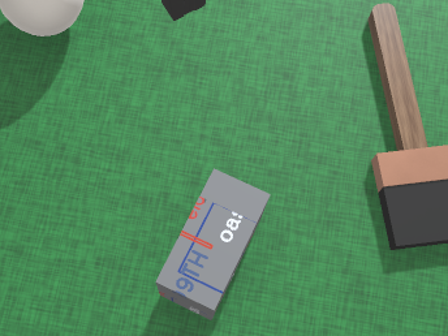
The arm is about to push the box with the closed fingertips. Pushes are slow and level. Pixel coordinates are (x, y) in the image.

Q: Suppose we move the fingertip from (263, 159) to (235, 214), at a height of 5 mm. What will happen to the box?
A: It slides along with almost no turn.
